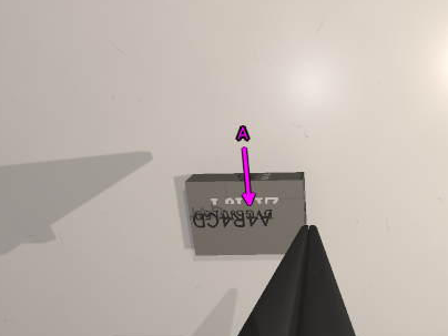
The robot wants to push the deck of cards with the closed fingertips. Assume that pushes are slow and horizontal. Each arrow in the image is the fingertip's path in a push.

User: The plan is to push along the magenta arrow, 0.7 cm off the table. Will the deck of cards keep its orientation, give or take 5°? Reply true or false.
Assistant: true
